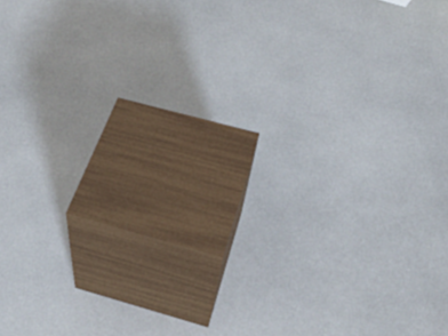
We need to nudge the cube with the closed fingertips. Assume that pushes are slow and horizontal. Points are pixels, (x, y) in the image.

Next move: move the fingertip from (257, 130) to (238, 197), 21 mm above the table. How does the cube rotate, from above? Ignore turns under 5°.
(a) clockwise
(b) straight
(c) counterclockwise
a
